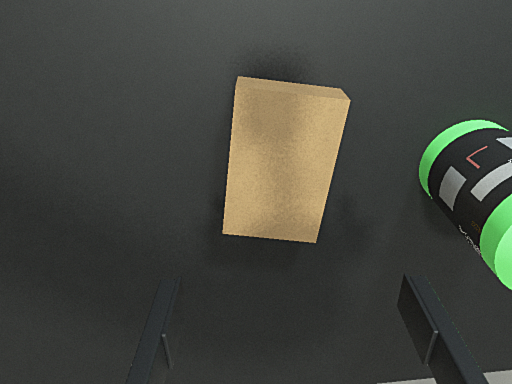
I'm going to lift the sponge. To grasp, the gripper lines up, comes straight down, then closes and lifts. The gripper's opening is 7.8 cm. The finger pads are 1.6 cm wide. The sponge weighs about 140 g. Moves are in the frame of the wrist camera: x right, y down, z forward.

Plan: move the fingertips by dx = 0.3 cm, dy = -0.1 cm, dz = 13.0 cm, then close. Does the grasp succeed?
No.

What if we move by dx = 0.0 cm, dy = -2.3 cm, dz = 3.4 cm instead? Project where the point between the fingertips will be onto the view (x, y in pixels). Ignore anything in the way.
(284, 219)

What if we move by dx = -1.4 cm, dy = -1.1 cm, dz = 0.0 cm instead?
(253, 261)

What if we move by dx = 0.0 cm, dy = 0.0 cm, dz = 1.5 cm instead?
(287, 281)

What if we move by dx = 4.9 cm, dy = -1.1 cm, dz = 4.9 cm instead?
(381, 242)

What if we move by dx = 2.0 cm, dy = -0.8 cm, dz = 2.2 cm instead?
(334, 257)

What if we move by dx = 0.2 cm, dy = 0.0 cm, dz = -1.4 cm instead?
(300, 303)

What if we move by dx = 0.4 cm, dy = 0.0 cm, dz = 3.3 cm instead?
(294, 271)

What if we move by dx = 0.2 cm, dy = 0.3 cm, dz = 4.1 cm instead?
(286, 273)
